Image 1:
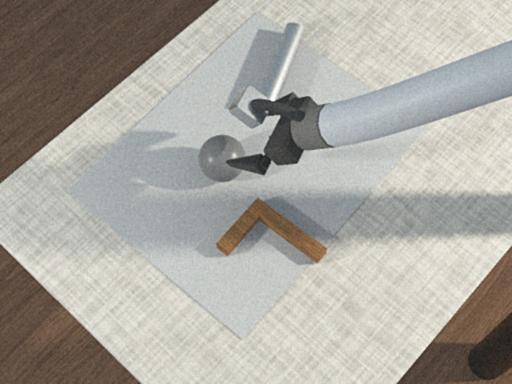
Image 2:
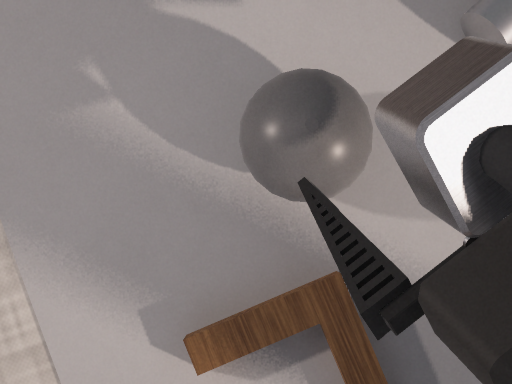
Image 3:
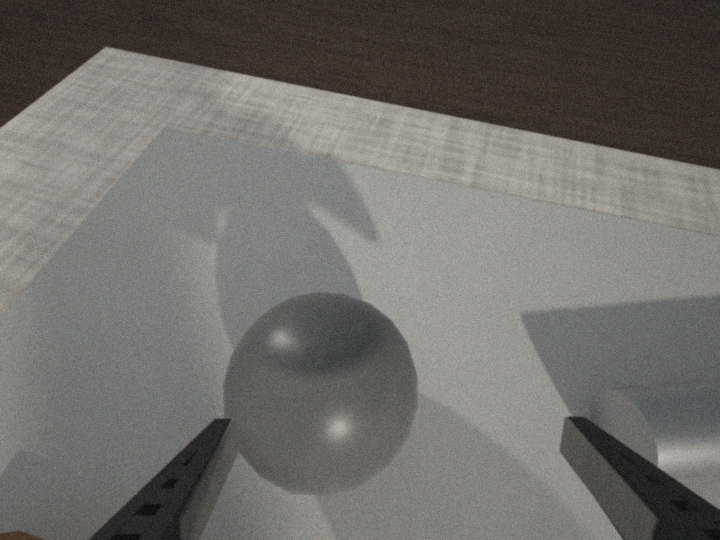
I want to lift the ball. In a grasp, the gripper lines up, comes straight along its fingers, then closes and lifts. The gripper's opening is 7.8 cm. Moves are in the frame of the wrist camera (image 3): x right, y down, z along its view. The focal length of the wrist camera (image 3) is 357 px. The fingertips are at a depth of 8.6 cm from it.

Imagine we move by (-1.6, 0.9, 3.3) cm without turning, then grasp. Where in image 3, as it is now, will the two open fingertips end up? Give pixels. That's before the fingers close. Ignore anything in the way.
(221, 416) and (457, 415)

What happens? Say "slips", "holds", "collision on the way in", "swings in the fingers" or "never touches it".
holds

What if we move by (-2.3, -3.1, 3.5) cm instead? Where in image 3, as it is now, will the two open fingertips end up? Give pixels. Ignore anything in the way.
(205, 295) and (435, 294)

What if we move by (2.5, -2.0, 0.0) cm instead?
(341, 352) and (666, 351)

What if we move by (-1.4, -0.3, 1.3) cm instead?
(202, 402) and (485, 400)

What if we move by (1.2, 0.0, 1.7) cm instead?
(297, 408) and (568, 407)

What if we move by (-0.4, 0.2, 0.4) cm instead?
(226, 436) and (535, 434)
